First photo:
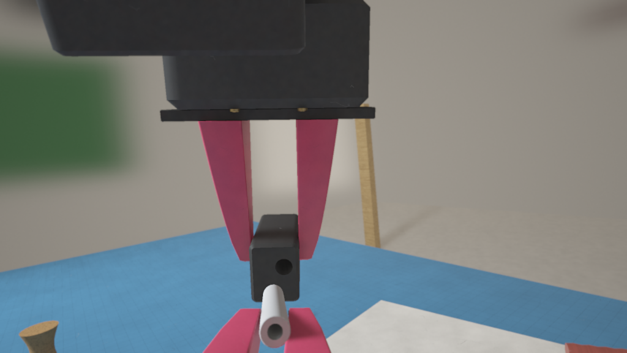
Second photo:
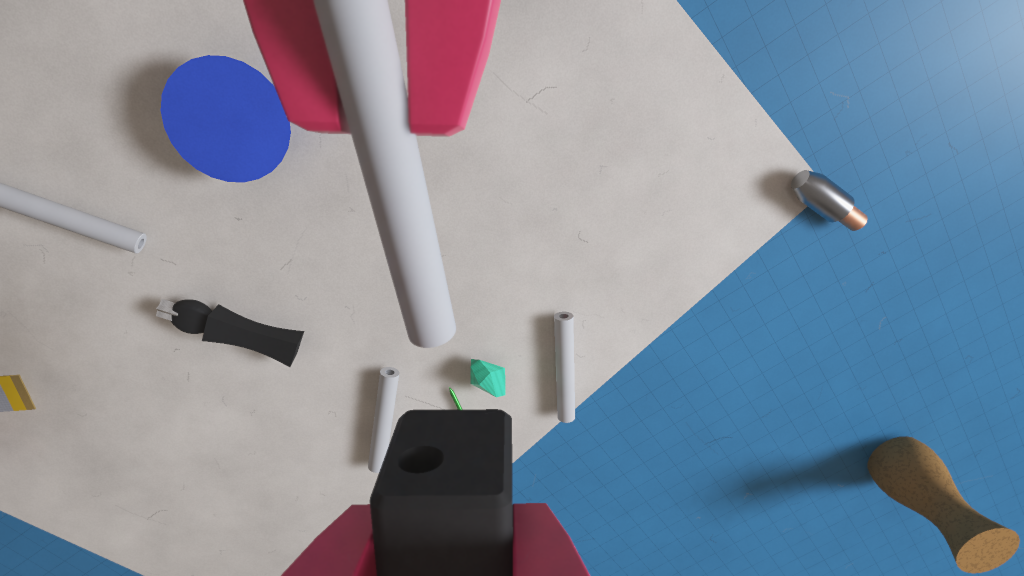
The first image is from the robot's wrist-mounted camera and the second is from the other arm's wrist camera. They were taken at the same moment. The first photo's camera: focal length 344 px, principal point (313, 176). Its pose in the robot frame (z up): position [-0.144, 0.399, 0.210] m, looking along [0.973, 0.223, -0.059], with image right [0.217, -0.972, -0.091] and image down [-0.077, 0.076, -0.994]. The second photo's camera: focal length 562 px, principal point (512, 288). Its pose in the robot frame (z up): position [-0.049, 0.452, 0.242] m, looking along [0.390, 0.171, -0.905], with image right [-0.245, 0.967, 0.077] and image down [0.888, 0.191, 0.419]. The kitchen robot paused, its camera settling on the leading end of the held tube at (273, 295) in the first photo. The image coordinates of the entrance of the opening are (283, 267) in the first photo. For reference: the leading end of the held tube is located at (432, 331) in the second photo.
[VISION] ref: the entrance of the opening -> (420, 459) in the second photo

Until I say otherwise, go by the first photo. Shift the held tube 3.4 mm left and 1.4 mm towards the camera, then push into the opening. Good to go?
No. That move goes the wrong way. Tilt the held tube's rear end 2° left and 20° away from the camera, pivoting on its tip. Move the held tube 3.4 mm right and 1.4 mm towards the camera. Then slide it straight in.
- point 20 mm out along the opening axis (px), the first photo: (281, 284)
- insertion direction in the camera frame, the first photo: [-0.03, -0.18, 0.98]
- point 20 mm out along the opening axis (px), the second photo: (415, 371)
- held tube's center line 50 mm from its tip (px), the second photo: (366, 64)
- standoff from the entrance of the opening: 28.1 mm
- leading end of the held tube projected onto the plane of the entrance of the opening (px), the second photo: (438, 456)
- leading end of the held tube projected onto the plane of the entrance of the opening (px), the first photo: (277, 268)
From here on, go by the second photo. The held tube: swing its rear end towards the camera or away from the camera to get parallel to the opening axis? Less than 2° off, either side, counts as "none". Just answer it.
away
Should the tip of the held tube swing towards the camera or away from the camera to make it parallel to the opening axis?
towards
